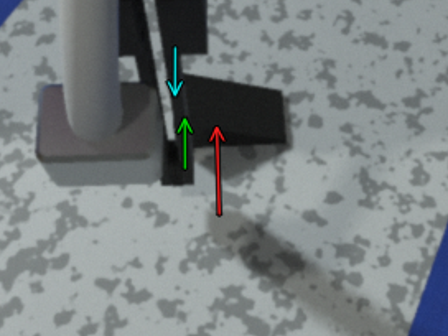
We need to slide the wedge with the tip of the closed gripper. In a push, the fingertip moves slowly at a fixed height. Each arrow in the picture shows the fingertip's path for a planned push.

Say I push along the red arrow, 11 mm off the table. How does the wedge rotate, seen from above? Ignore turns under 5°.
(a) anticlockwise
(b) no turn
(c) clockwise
b
